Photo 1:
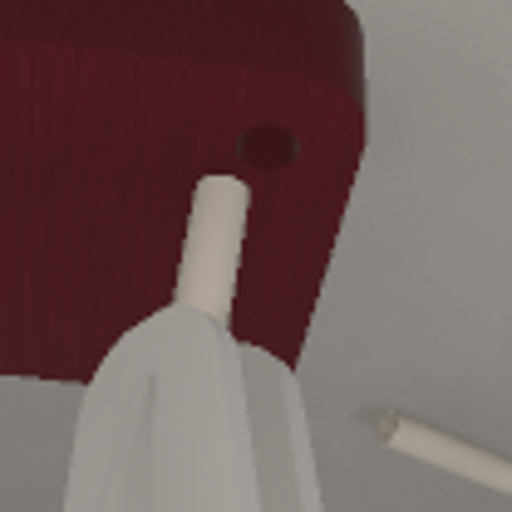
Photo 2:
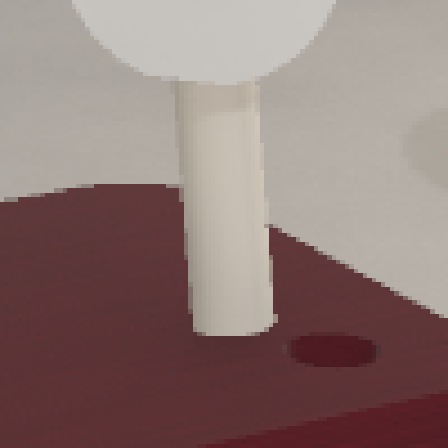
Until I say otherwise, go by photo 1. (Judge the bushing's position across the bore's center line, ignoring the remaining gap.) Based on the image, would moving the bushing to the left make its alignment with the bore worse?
Yes

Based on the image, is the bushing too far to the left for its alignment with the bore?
Yes

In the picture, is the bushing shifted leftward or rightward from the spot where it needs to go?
It's shifted leftward.

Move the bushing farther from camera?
No

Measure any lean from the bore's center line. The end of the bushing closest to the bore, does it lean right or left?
It leans right.

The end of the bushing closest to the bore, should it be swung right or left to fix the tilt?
It should be swung left.

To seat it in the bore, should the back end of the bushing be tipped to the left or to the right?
right

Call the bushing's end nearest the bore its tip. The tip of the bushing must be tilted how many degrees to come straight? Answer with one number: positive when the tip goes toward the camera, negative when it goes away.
-3°

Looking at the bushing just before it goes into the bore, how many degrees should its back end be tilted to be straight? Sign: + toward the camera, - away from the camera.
+3°
